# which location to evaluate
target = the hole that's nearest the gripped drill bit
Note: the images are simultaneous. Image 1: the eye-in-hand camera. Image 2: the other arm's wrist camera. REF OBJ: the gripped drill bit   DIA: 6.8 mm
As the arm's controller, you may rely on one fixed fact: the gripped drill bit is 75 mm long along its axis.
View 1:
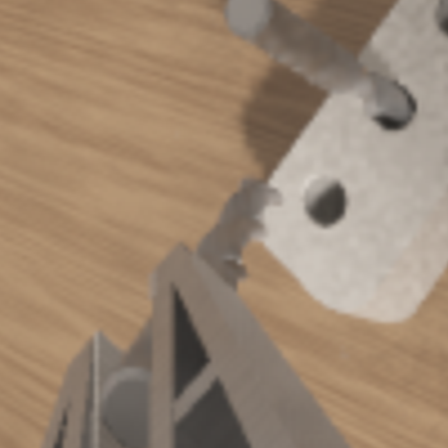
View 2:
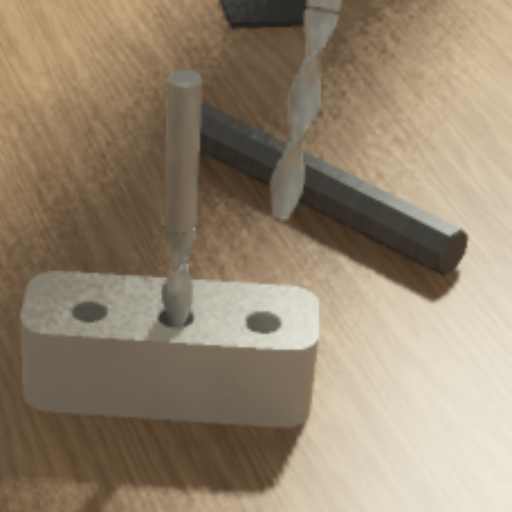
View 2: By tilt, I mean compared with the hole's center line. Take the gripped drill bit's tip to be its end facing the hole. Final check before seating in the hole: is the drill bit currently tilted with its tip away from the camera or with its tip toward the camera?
It is tilted with its tip 26° toward the camera.
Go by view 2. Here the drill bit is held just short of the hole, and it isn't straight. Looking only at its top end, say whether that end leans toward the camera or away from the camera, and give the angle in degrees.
Away from the camera, 26°
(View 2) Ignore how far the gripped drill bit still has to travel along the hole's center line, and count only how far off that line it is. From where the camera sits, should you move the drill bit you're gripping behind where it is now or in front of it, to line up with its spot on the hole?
In front
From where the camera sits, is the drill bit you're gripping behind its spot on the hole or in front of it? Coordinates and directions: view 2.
Behind
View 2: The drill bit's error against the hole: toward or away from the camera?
Away
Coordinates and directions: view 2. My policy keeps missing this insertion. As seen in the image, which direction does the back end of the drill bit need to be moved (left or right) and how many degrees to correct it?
Left, 7 degrees
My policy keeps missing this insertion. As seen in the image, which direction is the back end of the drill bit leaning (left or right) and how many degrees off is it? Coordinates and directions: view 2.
Right, 7 degrees
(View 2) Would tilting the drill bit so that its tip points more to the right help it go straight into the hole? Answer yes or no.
yes
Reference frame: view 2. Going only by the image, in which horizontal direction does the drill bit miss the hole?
Rightward
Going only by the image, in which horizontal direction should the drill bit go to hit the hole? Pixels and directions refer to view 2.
Leftward
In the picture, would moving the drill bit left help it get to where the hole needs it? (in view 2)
Yes
